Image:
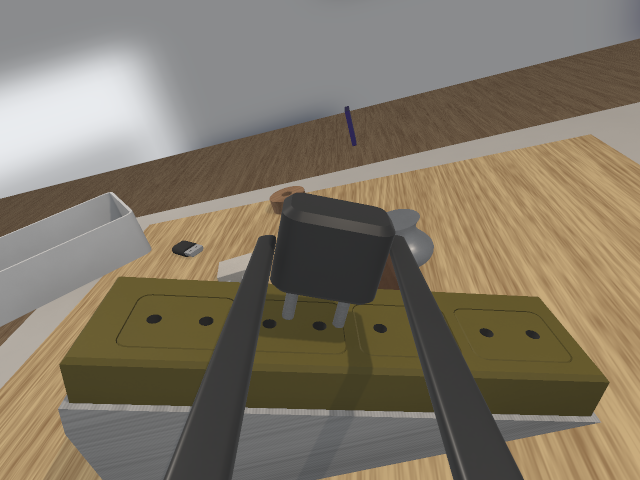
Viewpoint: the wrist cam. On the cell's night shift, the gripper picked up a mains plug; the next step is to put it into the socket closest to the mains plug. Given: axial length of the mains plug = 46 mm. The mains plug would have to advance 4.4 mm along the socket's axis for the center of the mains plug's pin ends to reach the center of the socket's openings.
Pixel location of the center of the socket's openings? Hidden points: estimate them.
[294, 324]
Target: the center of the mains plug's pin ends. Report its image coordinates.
[312, 321]
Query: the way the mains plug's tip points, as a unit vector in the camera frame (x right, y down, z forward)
[-0.20, 0.87, 0.46]
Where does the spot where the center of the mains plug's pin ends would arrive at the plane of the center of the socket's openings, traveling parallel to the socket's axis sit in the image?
[311, 330]
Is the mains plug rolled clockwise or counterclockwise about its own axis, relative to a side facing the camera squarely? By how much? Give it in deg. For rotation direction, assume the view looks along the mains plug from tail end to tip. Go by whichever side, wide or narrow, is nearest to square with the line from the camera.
counterclockwise, 8°
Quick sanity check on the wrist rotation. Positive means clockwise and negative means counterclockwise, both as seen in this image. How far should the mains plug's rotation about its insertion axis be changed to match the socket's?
-2°
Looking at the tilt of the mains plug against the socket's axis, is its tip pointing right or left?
left
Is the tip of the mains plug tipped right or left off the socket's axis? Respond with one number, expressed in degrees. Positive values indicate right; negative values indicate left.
-7
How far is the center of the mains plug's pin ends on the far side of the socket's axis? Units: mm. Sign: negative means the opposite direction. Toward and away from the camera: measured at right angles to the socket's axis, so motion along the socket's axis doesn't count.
-2
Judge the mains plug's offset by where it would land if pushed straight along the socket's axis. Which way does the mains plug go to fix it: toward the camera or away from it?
Away from the camera, 2 mm.
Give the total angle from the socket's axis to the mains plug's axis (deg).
7°
